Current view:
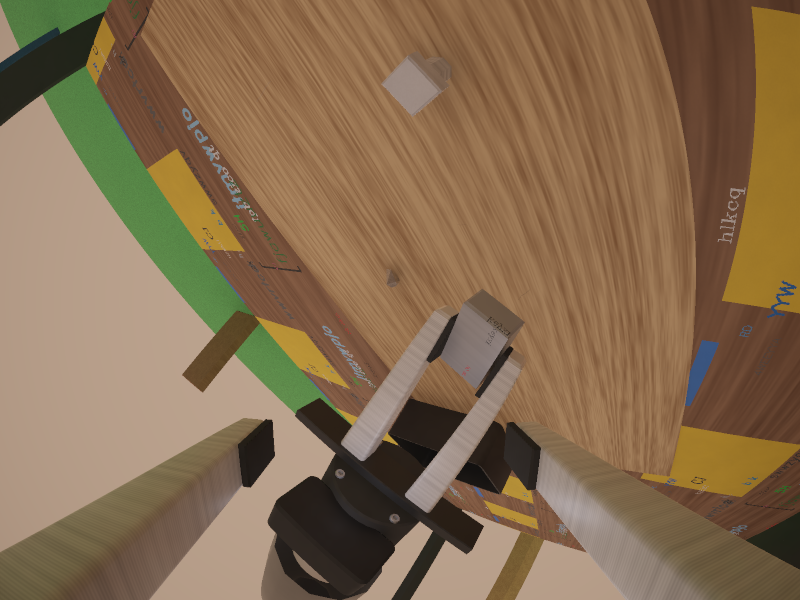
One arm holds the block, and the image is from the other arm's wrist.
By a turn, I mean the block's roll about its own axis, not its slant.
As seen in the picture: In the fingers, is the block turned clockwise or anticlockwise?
Clockwise
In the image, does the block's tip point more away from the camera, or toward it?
Toward
